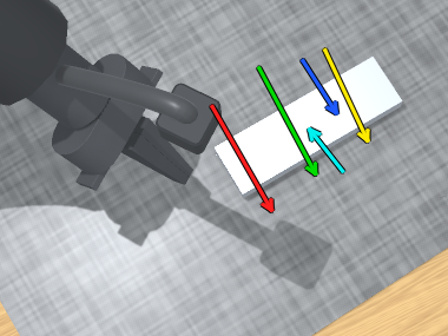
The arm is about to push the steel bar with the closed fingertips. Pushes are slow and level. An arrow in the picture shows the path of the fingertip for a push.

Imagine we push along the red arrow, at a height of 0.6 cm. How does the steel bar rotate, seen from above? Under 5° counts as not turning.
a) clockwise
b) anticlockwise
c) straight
b
